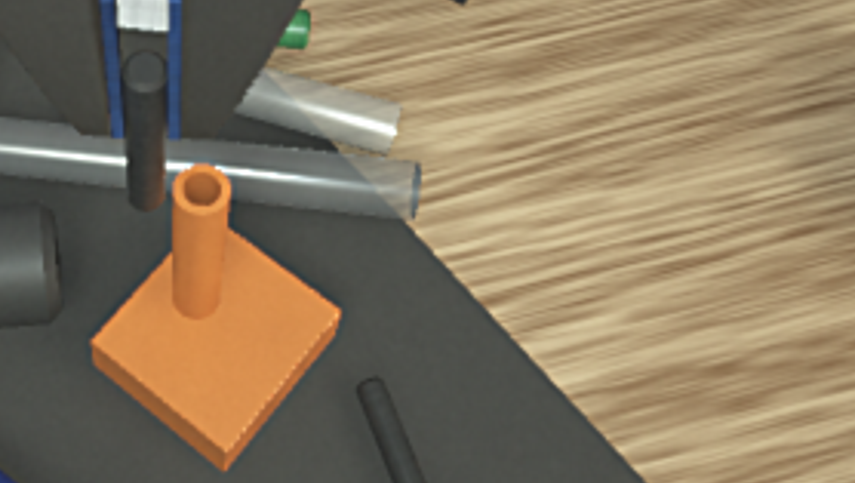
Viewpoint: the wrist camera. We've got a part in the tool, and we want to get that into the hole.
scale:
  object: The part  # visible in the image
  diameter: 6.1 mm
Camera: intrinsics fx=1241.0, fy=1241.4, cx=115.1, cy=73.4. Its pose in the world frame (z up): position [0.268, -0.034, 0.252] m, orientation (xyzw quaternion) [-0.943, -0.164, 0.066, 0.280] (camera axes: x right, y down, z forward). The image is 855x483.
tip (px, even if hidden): (145, 195)
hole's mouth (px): (201, 189)
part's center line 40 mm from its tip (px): (145, 88)
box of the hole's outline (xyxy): [182, 172, 221, 206]
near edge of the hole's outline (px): (201, 206)
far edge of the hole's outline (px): (201, 172)
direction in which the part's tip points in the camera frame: [0.02, 0.44, 0.90]
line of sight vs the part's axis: 21°
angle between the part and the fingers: 4°
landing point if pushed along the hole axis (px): (146, 225)
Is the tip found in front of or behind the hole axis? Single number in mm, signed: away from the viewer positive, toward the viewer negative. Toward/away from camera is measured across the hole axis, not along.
-7.2
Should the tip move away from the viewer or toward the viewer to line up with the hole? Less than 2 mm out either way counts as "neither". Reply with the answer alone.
away
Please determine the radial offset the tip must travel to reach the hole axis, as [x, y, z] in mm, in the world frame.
[6.6, 9.7, 0.0]
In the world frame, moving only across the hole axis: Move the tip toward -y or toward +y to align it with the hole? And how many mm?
+y, 9.7 mm
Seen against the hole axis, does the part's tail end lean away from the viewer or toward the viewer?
toward
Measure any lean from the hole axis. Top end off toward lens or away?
toward
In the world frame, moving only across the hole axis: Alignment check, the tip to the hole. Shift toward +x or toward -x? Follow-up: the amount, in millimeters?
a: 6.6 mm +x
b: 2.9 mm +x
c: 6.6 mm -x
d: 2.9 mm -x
a
